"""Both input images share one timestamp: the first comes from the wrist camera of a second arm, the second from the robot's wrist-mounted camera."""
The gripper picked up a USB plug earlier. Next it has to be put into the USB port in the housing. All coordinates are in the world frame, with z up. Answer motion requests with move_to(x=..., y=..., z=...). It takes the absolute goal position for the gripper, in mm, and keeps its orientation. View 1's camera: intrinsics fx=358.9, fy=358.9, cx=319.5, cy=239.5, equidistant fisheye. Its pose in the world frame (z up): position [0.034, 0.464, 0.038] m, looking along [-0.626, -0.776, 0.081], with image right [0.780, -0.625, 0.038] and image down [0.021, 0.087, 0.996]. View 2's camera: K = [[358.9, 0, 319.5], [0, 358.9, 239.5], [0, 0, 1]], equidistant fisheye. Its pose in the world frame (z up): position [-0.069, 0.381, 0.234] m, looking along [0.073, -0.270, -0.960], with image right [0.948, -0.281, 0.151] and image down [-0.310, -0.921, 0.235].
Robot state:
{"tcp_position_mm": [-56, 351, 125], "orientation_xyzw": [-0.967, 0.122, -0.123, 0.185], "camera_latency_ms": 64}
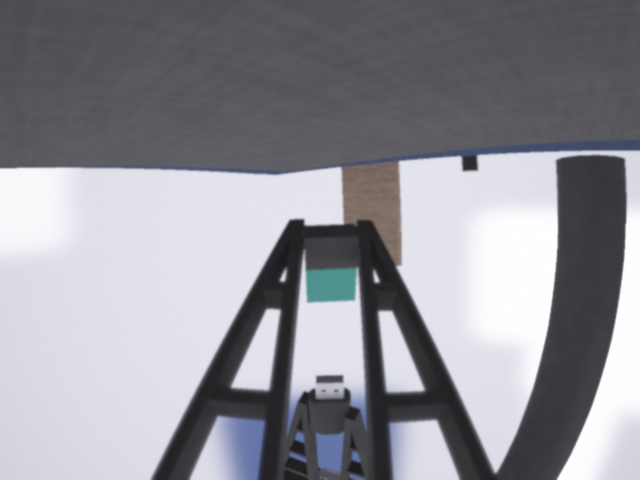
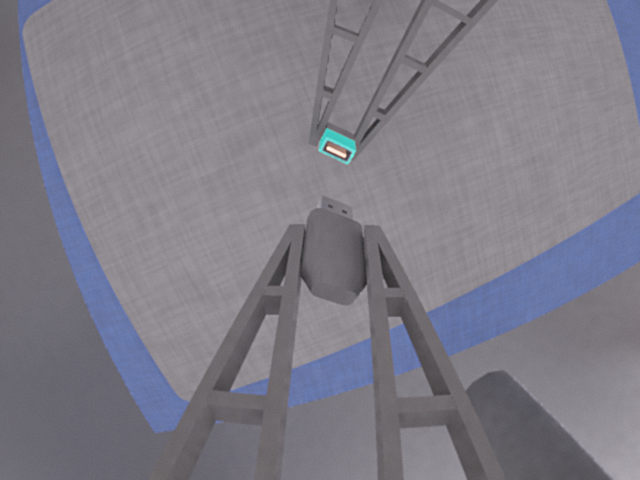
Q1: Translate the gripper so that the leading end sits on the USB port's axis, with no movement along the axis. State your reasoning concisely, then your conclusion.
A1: Now at [-56, 351, 125]
Move by [1, 1, 1]
x: -56 + 1 = -55
y: 351 + 1 = 352
z: 125 + 1 = 126
Answer: move_to(x=-55, y=352, z=126)
